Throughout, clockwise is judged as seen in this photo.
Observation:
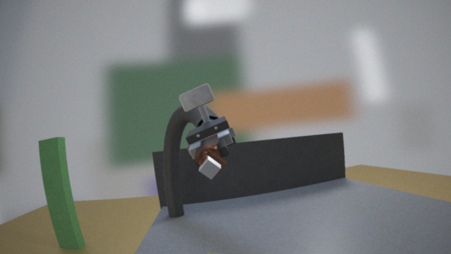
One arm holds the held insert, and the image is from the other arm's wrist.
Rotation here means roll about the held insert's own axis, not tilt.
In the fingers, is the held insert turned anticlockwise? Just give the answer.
Yes
